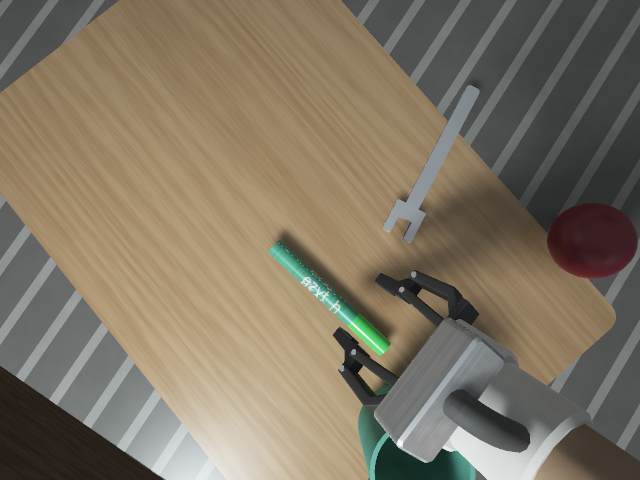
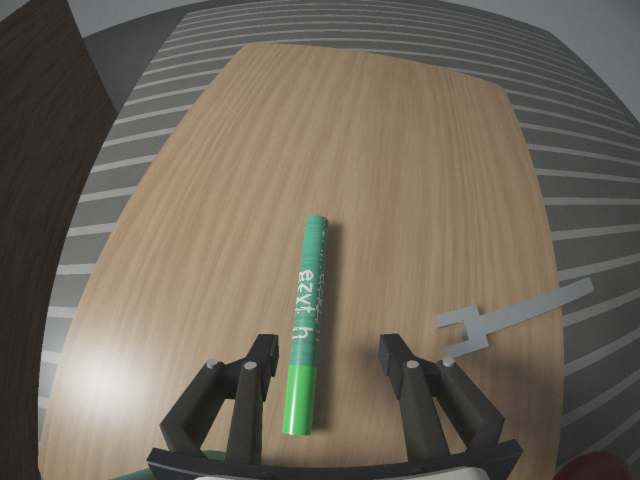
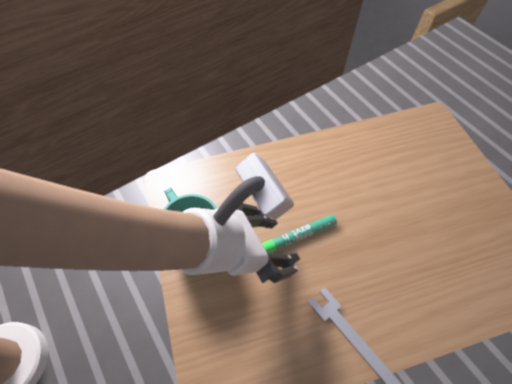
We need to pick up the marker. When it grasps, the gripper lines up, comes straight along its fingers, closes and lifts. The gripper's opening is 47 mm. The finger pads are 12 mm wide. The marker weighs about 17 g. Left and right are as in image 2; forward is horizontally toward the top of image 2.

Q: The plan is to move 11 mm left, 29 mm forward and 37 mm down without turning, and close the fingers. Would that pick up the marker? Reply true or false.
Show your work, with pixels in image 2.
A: Open fingertips: (269, 307) and (346, 308)
Their height above the table: 11 mm
Way in: clear.
The fingers overlap it by 12 mm from their tips.
Width at the pads: 15 mm
Once gripped, the pads press on it about 5° from head-on.
Weight: about 17 g
Center of mass: (307, 318)
The pads can hold that.
Answer: true

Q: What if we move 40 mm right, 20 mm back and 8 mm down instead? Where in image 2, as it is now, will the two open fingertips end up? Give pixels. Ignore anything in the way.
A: (362, 387) and (452, 379)

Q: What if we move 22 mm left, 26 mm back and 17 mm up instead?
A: (220, 395) and (336, 401)

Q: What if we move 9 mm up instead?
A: (276, 342) and (382, 341)

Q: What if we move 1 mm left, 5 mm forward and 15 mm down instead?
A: (280, 340) and (371, 340)

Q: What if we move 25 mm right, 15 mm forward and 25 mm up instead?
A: (335, 298) and (444, 296)

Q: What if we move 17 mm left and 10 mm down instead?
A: (248, 347) and (342, 349)

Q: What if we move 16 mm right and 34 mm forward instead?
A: (313, 278) and (404, 277)
